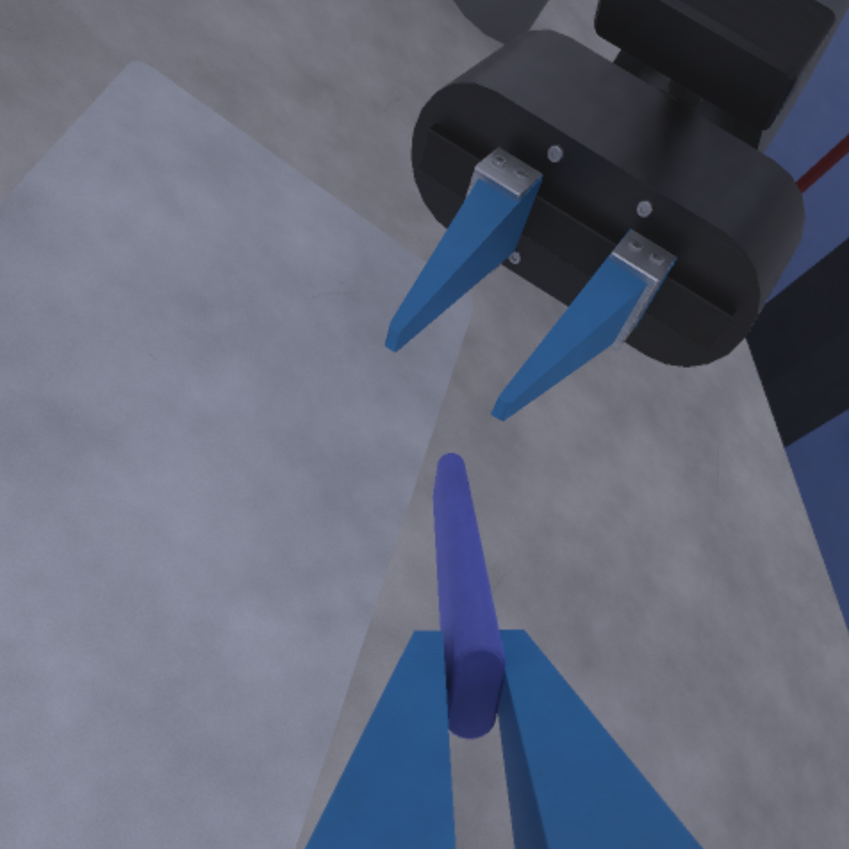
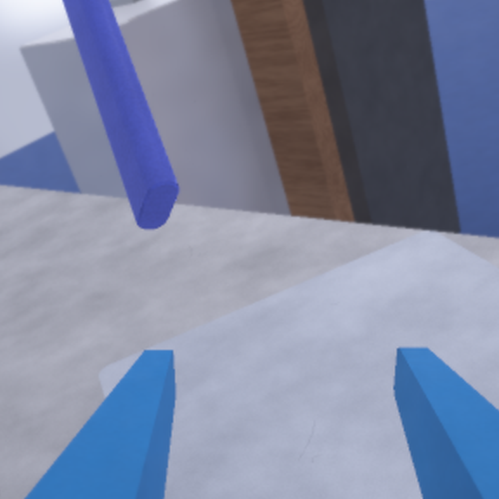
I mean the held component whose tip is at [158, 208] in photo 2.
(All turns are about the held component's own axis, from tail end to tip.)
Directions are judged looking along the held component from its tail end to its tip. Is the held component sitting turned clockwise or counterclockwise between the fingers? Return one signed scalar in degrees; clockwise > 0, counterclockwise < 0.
8.4
